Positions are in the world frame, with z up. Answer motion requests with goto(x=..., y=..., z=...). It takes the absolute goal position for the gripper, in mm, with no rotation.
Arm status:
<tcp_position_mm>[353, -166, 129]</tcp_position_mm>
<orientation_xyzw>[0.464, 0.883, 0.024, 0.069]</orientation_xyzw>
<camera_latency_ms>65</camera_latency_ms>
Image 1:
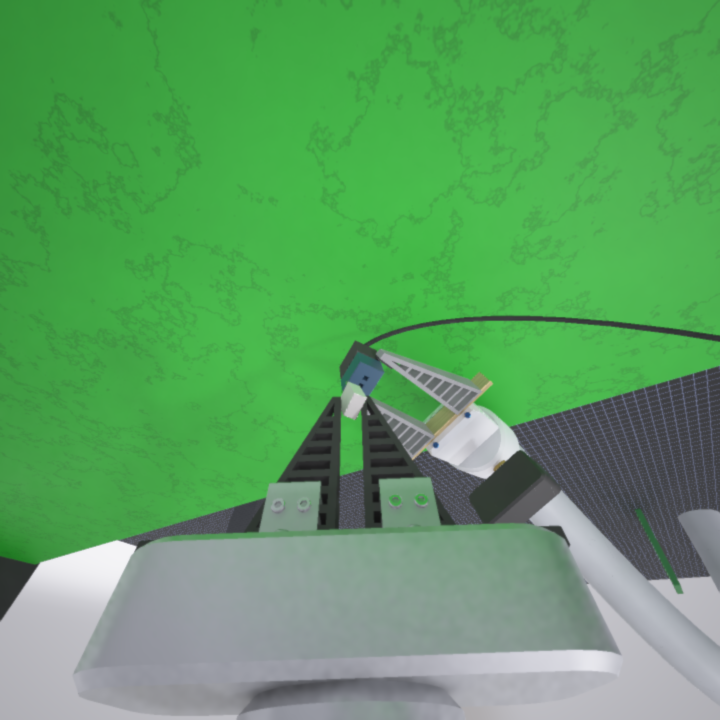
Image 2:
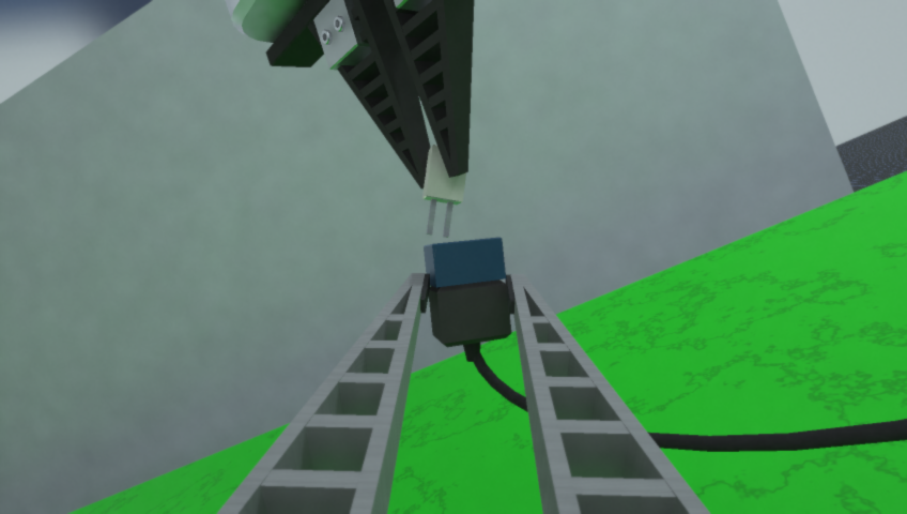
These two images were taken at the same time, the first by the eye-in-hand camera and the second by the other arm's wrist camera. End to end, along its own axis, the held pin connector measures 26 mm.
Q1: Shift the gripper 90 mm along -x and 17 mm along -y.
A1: goto(x=263, y=-183, z=129)
